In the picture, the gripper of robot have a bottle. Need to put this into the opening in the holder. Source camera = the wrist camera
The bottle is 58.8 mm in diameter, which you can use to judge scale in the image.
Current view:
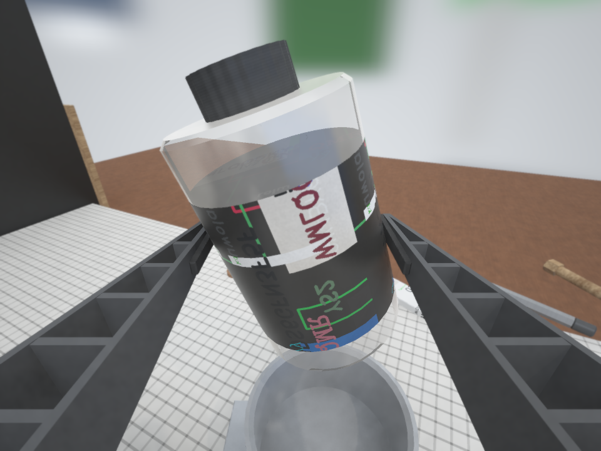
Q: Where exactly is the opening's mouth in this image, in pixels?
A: [329, 411]

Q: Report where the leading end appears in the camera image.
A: [330, 310]

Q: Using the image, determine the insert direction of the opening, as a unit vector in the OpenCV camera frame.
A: [0.00, 0.88, 0.47]

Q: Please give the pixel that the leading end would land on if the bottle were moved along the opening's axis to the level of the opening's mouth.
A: [326, 364]

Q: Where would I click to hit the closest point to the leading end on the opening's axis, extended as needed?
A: [334, 355]

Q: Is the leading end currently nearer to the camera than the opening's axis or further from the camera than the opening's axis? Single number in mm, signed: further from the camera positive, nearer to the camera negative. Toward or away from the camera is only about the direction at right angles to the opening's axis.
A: 22.7

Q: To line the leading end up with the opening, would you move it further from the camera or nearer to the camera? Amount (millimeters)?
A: 22.7 mm nearer

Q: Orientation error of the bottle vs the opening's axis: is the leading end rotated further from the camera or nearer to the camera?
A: Further

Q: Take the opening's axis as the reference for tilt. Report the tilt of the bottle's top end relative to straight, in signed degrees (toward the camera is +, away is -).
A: +5°

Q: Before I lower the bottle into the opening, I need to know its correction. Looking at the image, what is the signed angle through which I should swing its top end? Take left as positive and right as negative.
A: -17°

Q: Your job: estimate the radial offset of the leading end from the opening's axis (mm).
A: 22.8
